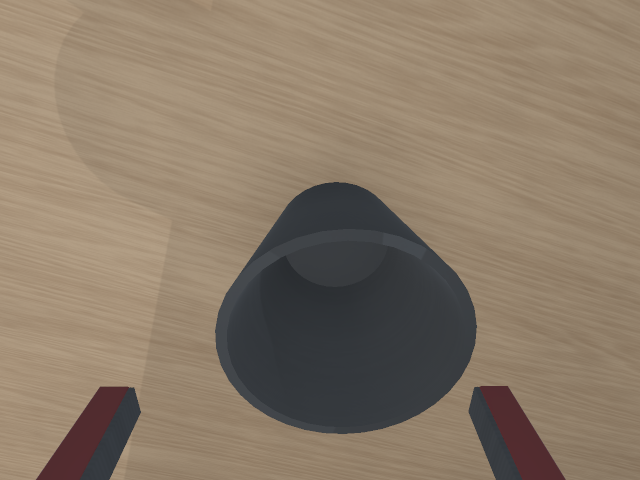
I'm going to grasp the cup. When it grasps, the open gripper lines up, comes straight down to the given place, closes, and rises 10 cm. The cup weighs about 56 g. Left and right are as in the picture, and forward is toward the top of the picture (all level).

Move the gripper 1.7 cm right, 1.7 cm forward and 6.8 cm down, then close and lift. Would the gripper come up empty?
No.

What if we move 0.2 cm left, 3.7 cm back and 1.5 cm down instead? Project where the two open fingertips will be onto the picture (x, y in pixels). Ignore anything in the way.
(169, 438) and (433, 438)
